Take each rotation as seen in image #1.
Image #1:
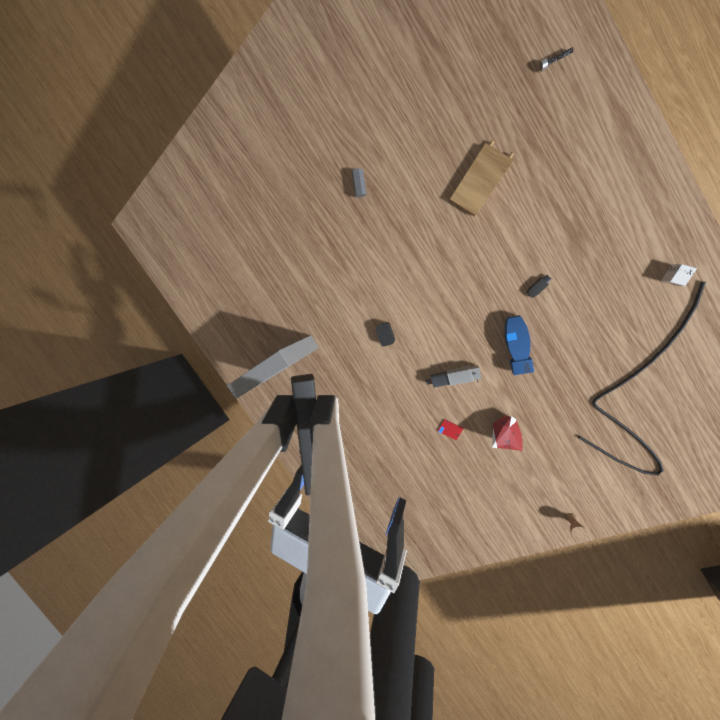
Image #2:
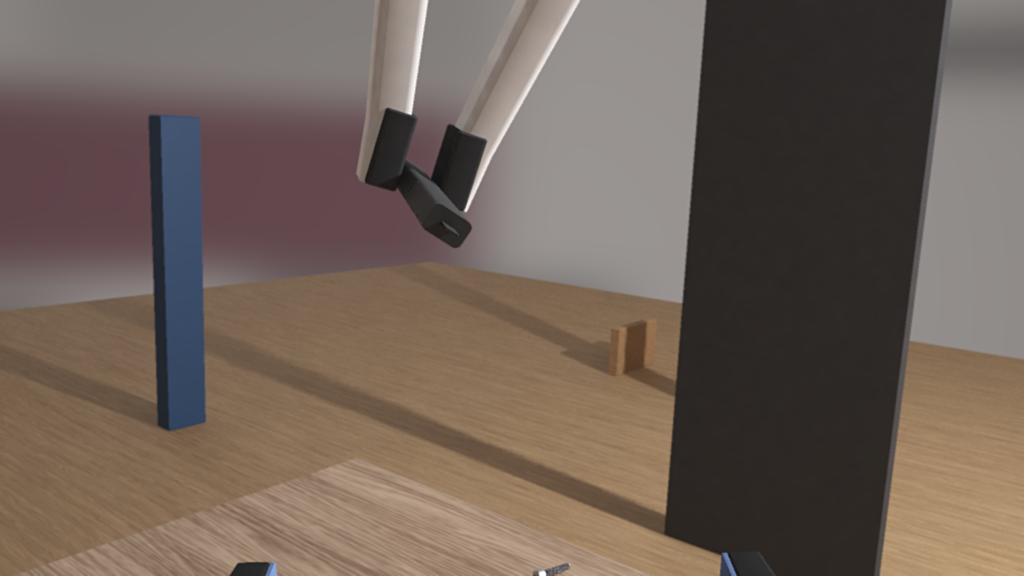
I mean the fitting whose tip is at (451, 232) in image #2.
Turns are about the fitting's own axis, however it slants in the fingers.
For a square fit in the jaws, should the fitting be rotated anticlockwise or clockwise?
clockwise
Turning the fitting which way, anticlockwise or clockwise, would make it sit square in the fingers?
clockwise
